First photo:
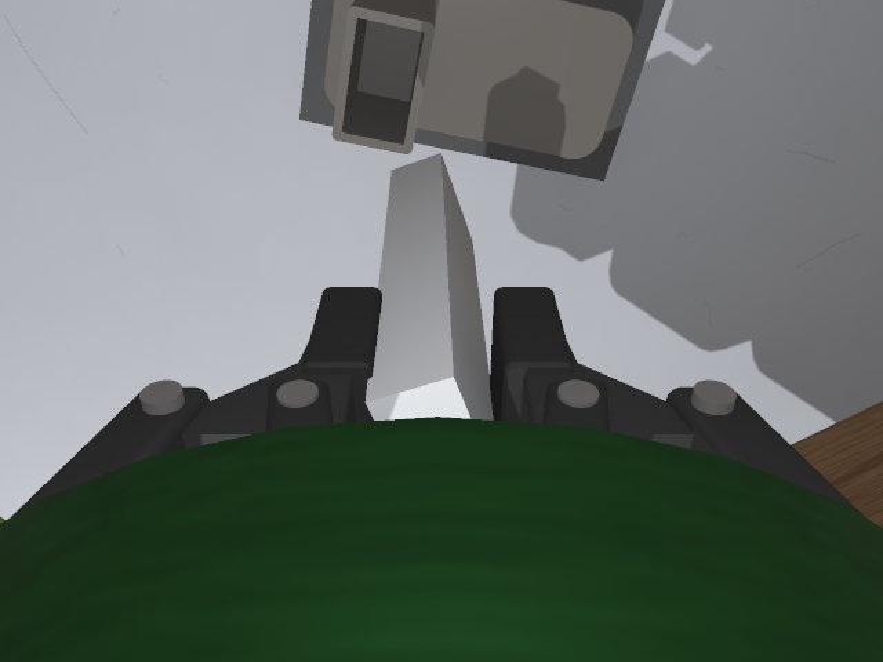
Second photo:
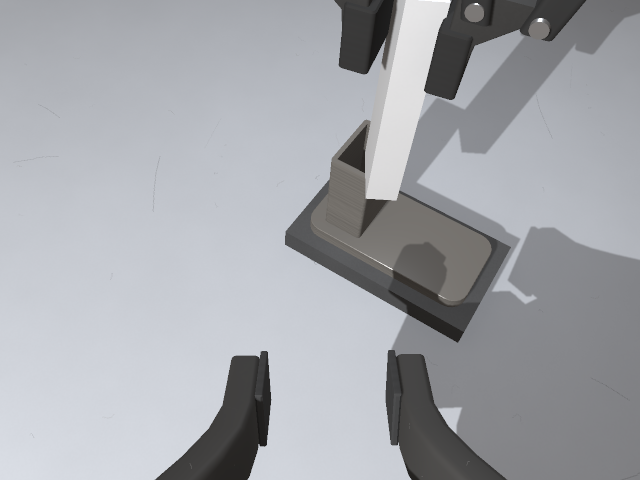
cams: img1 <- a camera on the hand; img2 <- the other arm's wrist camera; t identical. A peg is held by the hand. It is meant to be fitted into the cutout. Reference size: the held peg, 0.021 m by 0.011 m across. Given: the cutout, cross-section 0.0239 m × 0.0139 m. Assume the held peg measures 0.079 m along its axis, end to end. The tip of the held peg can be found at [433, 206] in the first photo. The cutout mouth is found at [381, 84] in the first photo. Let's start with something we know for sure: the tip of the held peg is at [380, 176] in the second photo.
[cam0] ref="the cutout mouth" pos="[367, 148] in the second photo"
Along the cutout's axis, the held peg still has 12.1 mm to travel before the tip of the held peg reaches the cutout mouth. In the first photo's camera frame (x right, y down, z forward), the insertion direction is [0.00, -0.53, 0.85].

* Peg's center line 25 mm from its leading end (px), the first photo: [434, 258]
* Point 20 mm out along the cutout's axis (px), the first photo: [374, 109]
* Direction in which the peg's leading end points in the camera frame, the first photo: [-0.01, -0.53, 0.85]
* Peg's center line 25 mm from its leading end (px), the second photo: [391, 127]
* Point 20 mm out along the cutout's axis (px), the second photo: [373, 111]
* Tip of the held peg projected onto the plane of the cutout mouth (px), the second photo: [376, 197]
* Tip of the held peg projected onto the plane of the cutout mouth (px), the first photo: [433, 185]
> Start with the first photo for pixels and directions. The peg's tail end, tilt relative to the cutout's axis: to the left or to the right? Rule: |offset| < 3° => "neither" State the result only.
neither
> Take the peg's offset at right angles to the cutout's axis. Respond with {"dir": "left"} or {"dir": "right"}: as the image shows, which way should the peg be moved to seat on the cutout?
{"dir": "left"}
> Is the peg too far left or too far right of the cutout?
right
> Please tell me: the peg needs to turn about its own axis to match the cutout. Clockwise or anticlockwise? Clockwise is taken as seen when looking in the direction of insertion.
Clockwise
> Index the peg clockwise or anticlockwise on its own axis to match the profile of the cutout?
Clockwise
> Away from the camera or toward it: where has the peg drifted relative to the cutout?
Away from it
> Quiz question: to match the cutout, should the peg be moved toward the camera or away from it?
Toward it
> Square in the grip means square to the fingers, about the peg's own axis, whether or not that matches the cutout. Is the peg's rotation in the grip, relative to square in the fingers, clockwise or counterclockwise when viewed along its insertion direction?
Counterclockwise
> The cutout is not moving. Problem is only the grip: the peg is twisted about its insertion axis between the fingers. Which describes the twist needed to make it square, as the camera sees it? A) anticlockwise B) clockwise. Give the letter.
B
